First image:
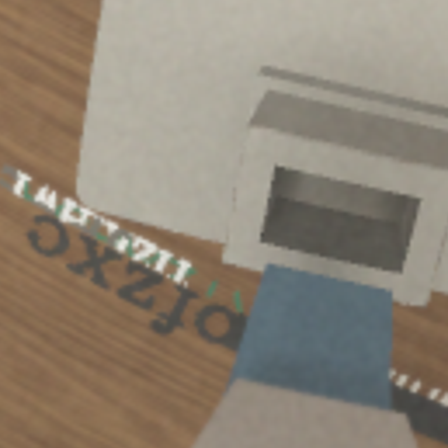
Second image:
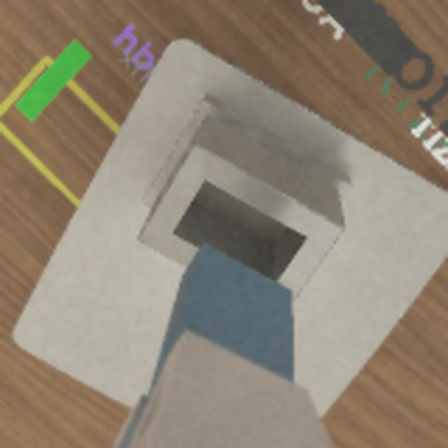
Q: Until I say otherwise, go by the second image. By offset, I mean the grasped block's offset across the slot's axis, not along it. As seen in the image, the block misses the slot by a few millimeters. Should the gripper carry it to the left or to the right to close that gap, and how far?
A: To the left, 0.8 mm
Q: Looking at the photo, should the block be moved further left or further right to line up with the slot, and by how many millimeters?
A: Further left, 0.8 mm
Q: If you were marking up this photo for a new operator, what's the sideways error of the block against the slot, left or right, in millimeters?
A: Right, 0.8 mm
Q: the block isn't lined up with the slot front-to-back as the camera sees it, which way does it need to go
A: back, away from the camera
